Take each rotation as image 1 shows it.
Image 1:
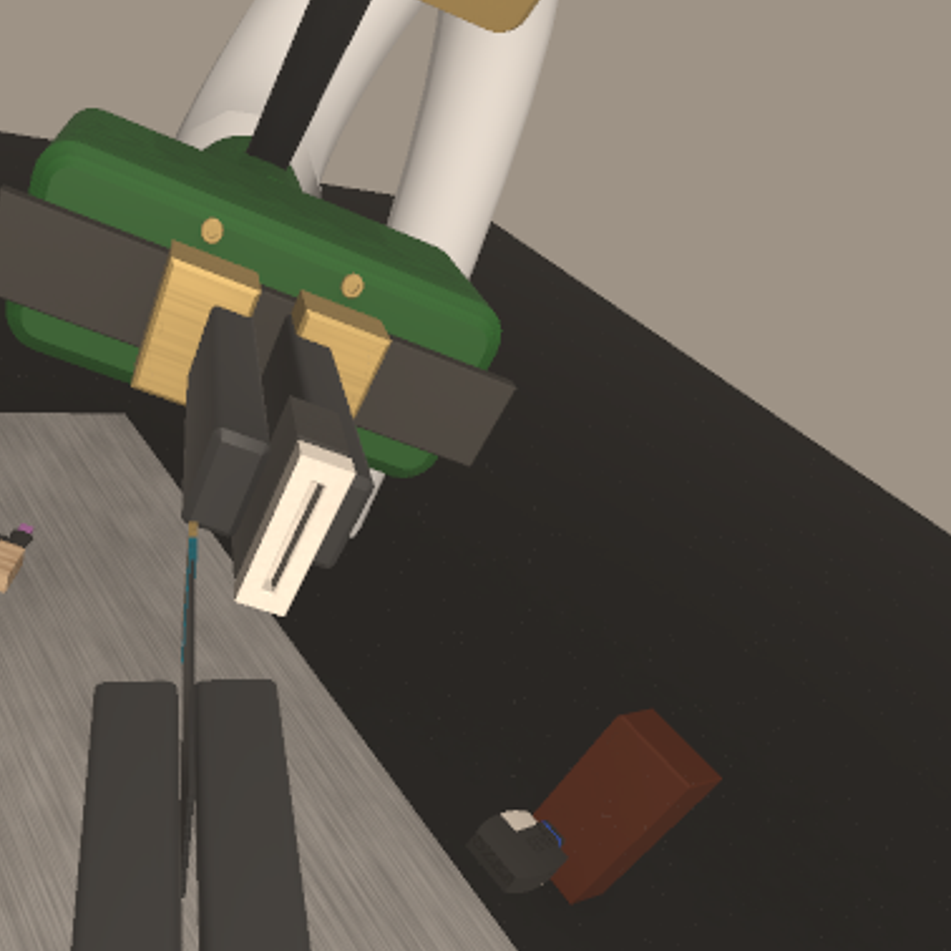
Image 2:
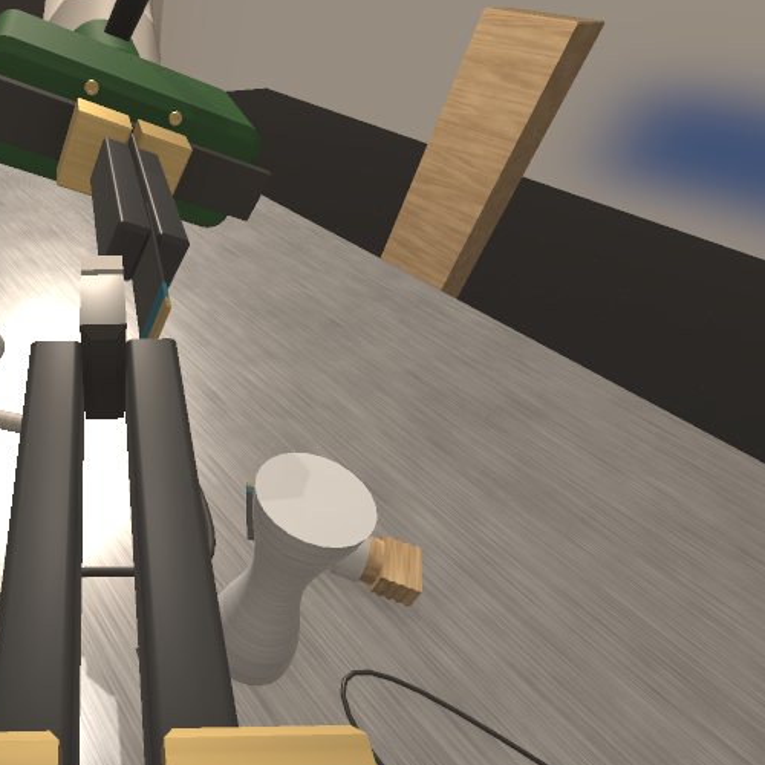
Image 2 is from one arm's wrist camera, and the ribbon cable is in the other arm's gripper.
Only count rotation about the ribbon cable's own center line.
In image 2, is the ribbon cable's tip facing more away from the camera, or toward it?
Toward

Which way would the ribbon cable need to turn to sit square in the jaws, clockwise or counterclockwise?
Counterclockwise
